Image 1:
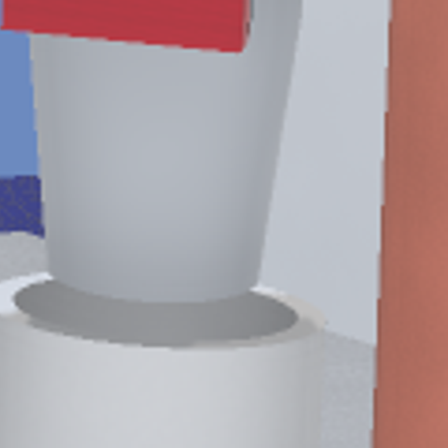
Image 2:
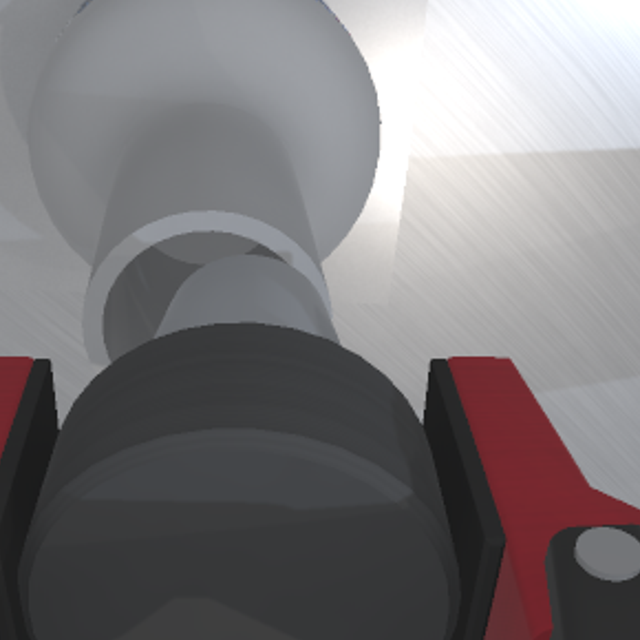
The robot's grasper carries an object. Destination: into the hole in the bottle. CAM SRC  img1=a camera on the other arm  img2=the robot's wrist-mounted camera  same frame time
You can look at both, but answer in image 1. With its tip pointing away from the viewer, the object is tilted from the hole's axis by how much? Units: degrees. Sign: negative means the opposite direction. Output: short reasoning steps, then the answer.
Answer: If it were straight, the object would be seen about 78° from end-on
It's seen about 75° from end-on
Its rear end leans 78 - 75 = 3° toward the viewer, so its tip points away from the viewer
Answer: 3
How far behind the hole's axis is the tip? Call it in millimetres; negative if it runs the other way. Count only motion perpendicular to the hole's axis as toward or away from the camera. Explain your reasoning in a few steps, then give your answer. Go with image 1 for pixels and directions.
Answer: Image 1: tip at (152, 272), hole at (154, 306)
Image 2: tip at (247, 329), hole at (207, 329)
Let g be the gap along the axis, d the offset away from image 1's camera, and s the offset to the right in image 1
s ≈ -0.3 mm
In image 1 it looks 2.9 mm out along the axis: 0.98 g + 0.22 d = 2.9
In image 2 it looks 4.5 mm across the axis (right is positive): 0.99 d + 0.11 s = 4.5
Solving: g = 1.9 mm, d = 4.6 mm
Answer: 4.6
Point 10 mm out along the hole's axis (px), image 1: (160, 188)
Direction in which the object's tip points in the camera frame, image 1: [-0.04, 1.00, 0.04]
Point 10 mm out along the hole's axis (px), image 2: (208, 373)
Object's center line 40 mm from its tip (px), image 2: (239, 568)
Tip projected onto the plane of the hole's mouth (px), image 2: (247, 321)
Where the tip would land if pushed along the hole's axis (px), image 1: (151, 294)
